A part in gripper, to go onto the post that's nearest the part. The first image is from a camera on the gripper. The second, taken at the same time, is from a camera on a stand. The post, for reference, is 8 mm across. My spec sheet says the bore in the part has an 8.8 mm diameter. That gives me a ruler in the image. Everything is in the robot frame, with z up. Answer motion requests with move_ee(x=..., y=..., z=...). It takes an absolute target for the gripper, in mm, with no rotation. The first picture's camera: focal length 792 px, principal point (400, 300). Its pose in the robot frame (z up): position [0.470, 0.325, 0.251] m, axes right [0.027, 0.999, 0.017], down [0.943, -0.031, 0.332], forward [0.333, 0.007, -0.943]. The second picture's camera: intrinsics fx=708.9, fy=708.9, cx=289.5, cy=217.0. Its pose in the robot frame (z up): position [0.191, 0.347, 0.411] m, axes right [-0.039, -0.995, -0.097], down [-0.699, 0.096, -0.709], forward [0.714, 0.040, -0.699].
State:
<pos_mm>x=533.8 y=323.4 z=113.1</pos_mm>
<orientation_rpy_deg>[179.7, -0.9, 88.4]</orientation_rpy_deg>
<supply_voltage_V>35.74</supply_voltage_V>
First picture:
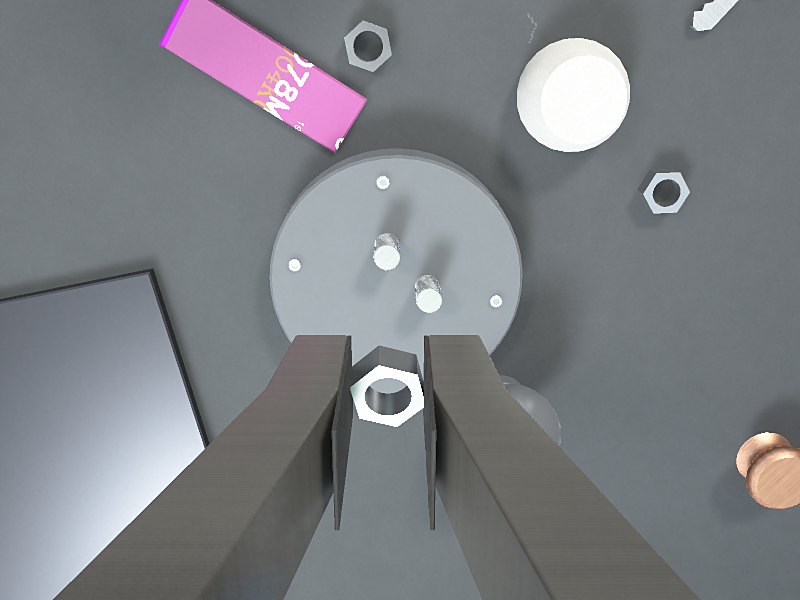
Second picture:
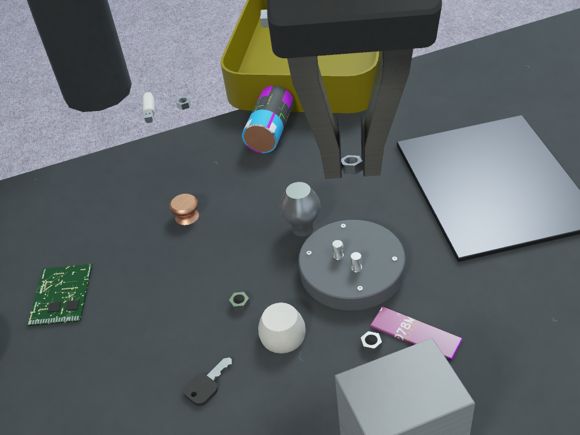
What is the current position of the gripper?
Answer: x=533.8 y=323.4 z=113.1
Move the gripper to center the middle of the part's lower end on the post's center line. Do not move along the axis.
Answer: move_ee(x=534.6, y=323.3, z=113.1)
